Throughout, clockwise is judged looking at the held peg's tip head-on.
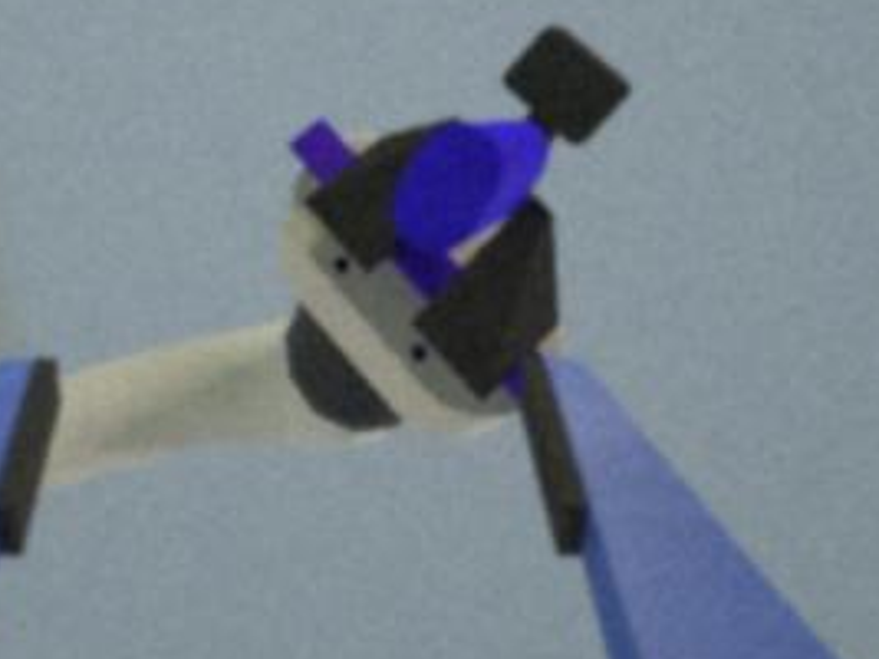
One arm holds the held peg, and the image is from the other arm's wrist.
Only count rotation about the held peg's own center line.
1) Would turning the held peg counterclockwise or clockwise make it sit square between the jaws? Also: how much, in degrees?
Clockwise, 14°
